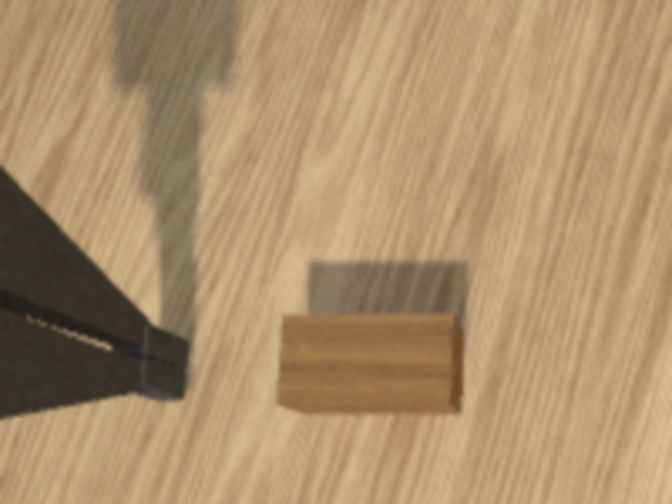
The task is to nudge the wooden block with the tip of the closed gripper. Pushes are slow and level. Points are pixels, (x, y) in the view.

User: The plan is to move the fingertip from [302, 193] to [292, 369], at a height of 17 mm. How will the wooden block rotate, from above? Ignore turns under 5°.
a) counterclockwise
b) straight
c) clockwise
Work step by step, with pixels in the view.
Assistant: In the view, it goes mostly down.
The center of mass is at [375, 365].
The push's line passes left of the center of mass.
Pushing down, left of the center of mass, turns it counterclockwise.
Answer: a
